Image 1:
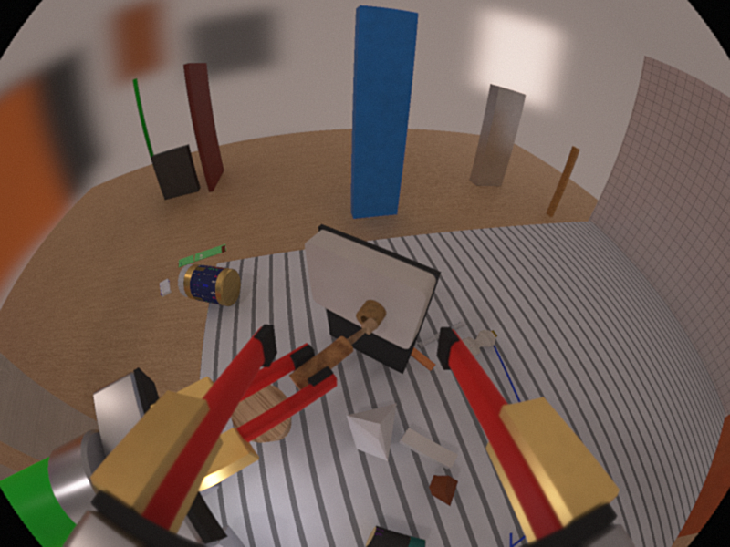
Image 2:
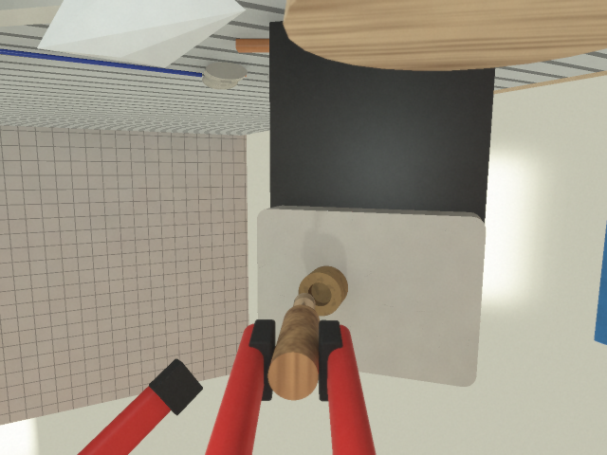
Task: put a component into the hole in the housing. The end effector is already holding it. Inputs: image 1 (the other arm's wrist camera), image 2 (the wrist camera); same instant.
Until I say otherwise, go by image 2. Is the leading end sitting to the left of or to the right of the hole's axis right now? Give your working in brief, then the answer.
Leading end at (304, 302), hole at (319, 294)
Gap along the axis ≈ 1.3 mm
Pushed straight in, it lands at (305, 302)
Its miss has a component of 14.0 px to the left
Scale that way ≈ 2.16 px/mm
Offset = 14.0 / 2.16 = 6.5 mm
So: left
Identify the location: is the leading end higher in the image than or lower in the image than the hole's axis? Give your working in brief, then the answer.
Leading end at (304, 302), hole at (319, 294)
Gap along the axis ≈ 1.3 mm
Pushed straight in, it lands at (305, 302)
Its miss has a component of 8.9 px toward the bottom of the picture
Scale that way ≈ 2.18 px/mm
Offset = 8.9 / 2.18 = 4.1 mm
So: lower
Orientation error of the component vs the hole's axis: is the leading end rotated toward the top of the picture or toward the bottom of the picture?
down
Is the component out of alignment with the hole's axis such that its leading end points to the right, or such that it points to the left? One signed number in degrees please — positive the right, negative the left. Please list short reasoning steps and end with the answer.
Leading end at (304, 302)
50 mm back along its center line: (297, 345)
If it were straight, that would be at (259, 347)
The difference has a component of 37.3 px to the right
At about 2.83 px/mm, that's 37.3 / 2.83 = 13.2 mm
Its rear end leans asin(13.2 / 50) = 15° that way, so its leading end points to the left
So: -15
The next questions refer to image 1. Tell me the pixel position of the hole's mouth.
(366, 321)
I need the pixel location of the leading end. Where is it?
(373, 322)
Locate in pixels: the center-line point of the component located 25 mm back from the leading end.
(348, 342)
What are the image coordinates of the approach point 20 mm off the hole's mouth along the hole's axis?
(352, 339)
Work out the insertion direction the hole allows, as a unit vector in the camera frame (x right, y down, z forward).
[0.51, -0.59, 0.62]
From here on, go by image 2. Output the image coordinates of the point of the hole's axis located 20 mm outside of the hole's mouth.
(305, 308)
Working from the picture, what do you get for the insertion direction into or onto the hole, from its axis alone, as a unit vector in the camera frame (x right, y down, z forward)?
[0.29, -0.14, 0.95]
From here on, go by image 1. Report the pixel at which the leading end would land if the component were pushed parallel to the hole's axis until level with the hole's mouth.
(374, 321)
